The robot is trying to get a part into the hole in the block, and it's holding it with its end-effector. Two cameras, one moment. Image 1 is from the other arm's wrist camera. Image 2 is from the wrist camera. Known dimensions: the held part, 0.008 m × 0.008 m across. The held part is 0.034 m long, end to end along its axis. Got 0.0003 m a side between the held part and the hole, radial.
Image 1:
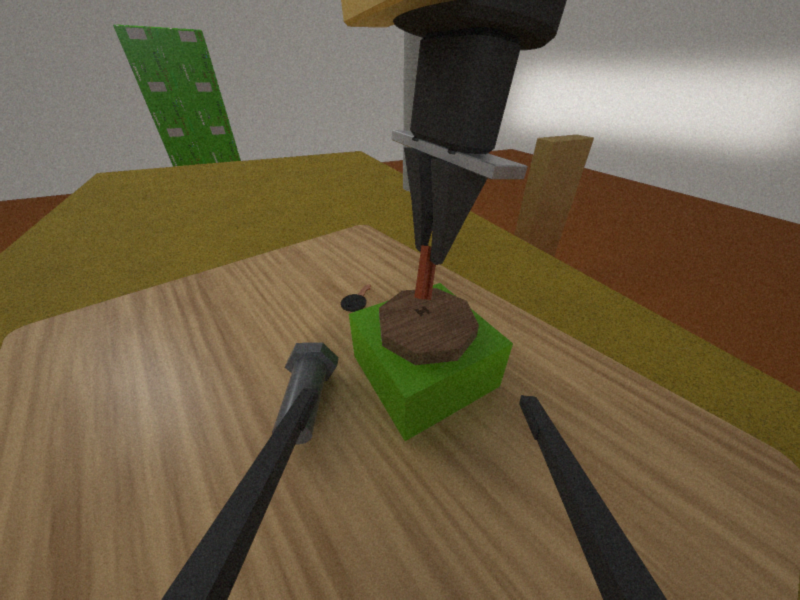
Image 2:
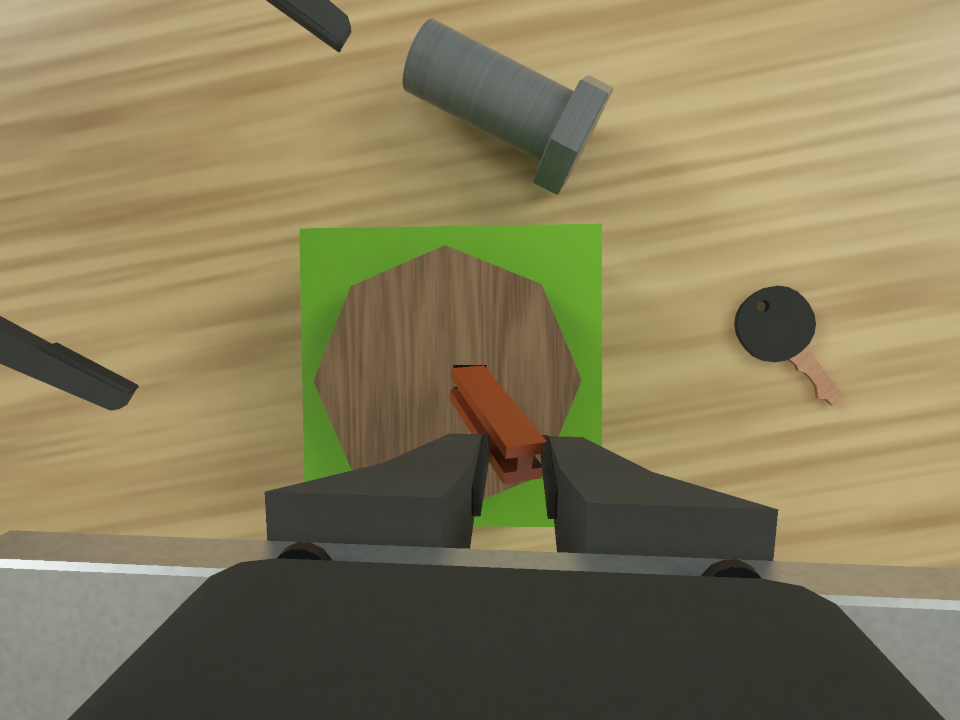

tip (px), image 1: [422, 298]
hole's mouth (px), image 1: [422, 311]
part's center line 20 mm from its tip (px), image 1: [426, 268]
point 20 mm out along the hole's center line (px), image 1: [424, 287]
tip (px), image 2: [466, 382]
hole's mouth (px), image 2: [469, 381]
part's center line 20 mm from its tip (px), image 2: [497, 424]
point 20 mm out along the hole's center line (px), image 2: [463, 388]
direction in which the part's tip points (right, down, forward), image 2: [-0.33, -0.40, 0.85]
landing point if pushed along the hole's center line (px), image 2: [469, 378]
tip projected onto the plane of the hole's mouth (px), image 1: [421, 311]

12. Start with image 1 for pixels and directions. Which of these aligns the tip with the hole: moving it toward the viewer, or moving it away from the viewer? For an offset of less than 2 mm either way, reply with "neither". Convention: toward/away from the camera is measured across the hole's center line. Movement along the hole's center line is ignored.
neither

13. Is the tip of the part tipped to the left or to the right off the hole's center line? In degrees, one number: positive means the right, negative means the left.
-5.2

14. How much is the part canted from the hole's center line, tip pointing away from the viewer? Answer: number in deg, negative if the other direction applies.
-31.0

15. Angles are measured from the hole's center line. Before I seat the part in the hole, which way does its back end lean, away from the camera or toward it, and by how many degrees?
Away from the camera, by 31.0 degrees.

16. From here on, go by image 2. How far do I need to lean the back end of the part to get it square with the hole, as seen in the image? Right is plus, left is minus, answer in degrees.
-21.8°

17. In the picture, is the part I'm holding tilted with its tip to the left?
Yes
